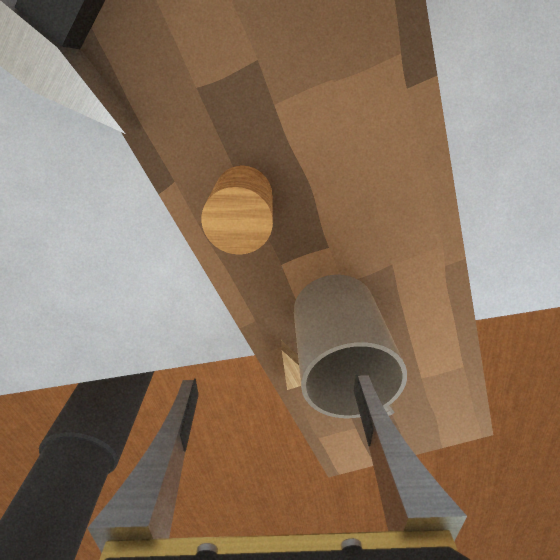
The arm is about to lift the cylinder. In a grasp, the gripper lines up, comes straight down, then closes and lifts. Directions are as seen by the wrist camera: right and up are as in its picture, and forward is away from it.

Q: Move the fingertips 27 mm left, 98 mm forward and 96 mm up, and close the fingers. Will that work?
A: Yes

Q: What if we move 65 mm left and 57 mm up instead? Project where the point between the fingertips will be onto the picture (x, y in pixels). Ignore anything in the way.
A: (115, 241)

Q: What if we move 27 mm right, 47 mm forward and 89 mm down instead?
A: (327, 524)

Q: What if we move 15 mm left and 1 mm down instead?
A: (238, 385)

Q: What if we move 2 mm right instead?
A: (281, 384)
